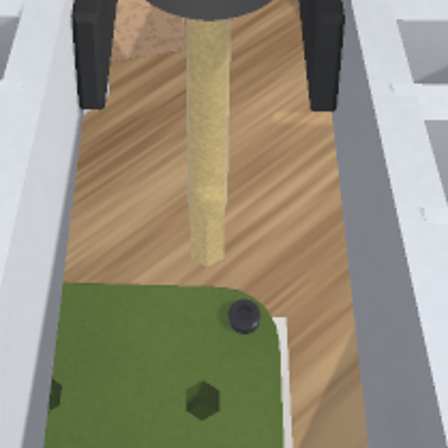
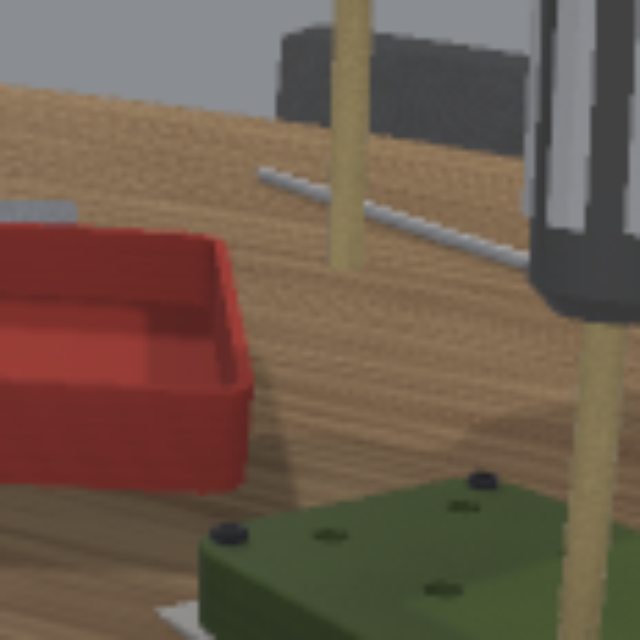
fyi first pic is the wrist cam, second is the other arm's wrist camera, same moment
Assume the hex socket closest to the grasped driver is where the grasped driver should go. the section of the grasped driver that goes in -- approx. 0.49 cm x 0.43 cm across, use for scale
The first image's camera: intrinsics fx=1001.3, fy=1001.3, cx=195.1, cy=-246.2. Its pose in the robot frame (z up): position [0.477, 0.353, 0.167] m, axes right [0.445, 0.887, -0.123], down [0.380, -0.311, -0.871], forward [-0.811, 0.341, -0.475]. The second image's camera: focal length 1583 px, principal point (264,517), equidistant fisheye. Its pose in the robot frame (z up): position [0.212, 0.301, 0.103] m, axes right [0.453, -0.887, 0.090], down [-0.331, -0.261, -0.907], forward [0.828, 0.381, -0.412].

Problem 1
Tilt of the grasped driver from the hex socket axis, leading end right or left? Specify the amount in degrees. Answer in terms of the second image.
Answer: 0°

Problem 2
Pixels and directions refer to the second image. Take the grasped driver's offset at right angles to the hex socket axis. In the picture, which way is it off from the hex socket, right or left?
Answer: right

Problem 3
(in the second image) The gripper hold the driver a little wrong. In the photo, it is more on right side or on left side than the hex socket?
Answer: Right side

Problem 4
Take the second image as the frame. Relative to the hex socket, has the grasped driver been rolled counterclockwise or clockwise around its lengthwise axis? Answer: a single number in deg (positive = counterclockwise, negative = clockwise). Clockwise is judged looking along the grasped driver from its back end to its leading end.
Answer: 1

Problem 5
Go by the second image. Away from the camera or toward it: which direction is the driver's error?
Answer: Away from the camera.

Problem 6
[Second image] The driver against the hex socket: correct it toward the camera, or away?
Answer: toward the camera
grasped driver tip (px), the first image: (207,250)
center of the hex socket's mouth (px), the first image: (202,400)
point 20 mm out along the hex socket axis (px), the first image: (202,318)
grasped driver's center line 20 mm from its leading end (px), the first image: (207,144)
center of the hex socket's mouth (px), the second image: (331,536)
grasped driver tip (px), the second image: (345,268)
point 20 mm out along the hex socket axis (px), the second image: (336,392)
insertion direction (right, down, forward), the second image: [-0.02, 0.95, 0.32]
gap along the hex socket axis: 36.5 mm
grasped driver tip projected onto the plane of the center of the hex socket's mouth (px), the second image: (335,533)
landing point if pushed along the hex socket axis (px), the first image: (206,409)

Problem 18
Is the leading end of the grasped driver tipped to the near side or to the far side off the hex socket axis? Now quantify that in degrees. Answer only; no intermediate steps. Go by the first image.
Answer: 0°
